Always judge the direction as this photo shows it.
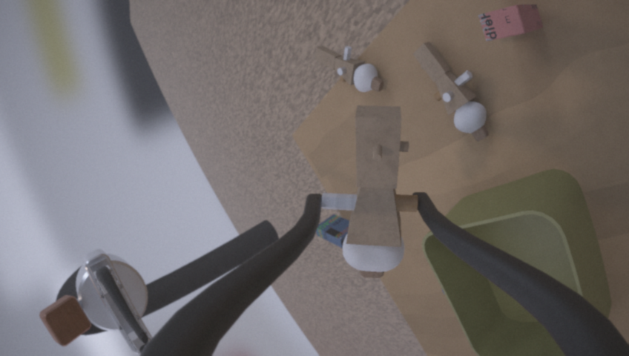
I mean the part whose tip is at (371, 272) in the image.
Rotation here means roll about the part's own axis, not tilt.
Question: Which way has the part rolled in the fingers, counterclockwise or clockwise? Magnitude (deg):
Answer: clockwise, 8°
